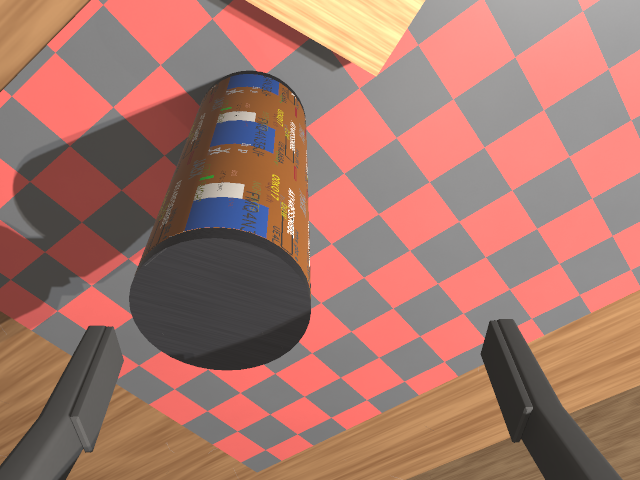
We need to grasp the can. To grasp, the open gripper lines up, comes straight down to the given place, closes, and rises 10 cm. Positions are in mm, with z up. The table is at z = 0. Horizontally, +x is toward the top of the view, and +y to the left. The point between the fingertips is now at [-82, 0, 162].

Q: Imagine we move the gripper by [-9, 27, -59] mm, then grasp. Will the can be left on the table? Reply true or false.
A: false
